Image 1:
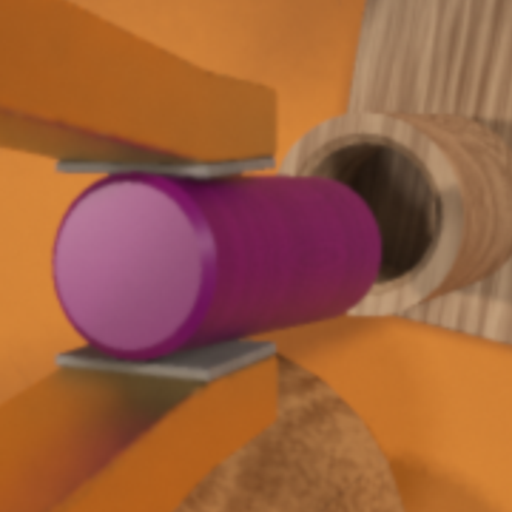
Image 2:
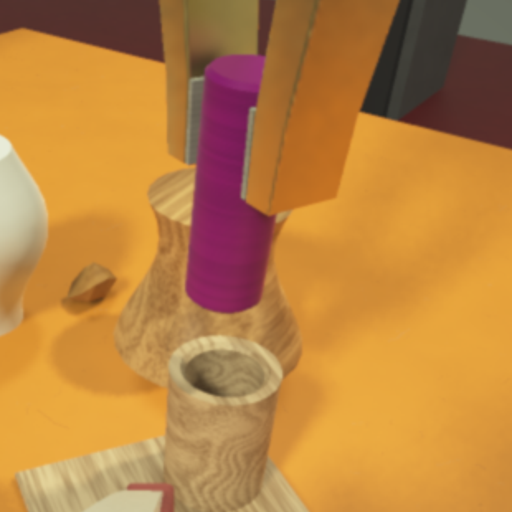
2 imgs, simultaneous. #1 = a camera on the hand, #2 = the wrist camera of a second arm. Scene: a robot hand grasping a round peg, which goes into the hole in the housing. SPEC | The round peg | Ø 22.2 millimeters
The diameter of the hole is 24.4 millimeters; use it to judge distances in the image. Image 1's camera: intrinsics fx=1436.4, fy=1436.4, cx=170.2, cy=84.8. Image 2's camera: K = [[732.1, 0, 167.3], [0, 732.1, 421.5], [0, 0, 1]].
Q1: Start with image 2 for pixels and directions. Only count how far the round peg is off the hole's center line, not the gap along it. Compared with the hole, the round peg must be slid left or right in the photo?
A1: Right
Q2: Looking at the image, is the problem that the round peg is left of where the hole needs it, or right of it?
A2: It's left of it.
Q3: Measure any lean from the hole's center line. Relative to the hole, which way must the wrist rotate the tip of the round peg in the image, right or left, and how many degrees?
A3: Right, 2 degrees
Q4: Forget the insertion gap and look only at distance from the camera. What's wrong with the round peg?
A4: Too far from the camera.
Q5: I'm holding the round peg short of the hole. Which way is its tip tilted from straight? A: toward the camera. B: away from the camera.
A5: B
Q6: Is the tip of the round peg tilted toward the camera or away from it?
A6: away
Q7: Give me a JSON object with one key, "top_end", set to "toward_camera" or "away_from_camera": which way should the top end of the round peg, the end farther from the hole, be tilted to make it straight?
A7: {"top_end": "away_from_camera"}
